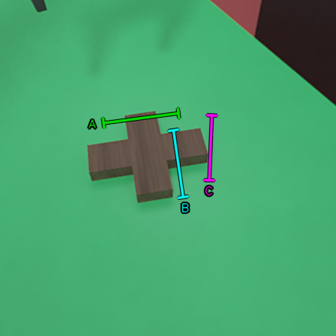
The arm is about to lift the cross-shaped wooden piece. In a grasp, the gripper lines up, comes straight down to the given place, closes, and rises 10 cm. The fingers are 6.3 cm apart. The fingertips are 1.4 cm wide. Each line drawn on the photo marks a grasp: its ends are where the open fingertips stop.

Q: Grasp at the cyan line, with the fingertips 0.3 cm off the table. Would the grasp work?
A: Yes
